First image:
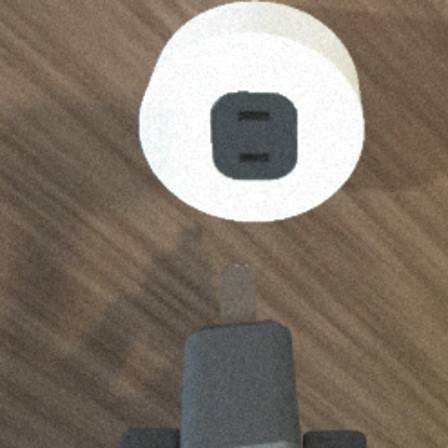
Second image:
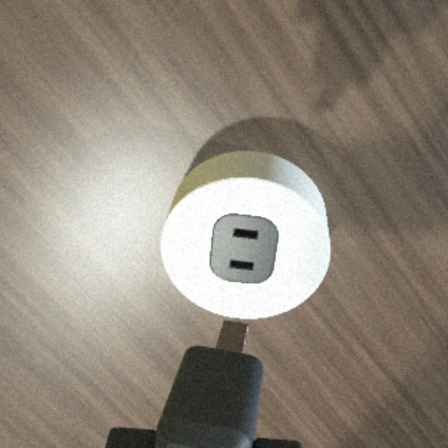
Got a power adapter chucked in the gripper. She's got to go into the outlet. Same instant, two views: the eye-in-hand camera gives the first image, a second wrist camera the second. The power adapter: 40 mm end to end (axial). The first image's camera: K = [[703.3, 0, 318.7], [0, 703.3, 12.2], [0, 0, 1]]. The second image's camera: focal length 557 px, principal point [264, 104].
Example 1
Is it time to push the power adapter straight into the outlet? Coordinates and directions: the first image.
Not yet. Swing the power adapter's back end 6.5° left and 4.5° toward the camera, pivoting on its leading end. Move the power adapter 4.4 mm toward the camera. Then push it straight in.
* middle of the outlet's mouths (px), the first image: [254, 138]
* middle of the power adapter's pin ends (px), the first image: [239, 289]
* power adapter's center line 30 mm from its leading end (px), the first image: [243, 444]
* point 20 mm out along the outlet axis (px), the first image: [248, 188]
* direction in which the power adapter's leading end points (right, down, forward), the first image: [-0.12, -0.49, 0.86]
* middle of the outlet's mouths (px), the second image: [243, 249]
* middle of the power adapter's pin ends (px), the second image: [233, 344]
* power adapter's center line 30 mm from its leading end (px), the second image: [207, 444]
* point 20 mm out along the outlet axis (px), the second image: [239, 290]
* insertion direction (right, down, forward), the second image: [0.03, -0.37, 0.93]
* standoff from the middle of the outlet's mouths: 45.5 mm
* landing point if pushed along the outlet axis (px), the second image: [245, 238]
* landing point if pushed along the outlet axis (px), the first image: [254, 152]
